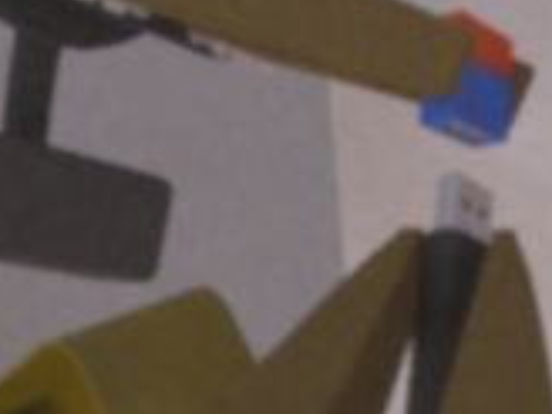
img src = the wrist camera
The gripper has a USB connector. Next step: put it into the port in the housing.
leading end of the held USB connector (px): (467, 184)
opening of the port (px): (464, 134)
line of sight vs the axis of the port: 72°
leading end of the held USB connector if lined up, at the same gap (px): (460, 189)
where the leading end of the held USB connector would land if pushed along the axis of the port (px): (470, 127)
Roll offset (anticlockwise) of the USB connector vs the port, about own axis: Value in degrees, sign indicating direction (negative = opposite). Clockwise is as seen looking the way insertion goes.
-2
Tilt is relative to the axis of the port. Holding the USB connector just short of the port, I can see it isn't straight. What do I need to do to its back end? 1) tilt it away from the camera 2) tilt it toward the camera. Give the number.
1
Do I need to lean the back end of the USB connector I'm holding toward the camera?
No.
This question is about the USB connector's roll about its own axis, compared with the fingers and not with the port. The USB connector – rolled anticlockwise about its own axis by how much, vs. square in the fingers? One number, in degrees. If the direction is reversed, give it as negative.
30
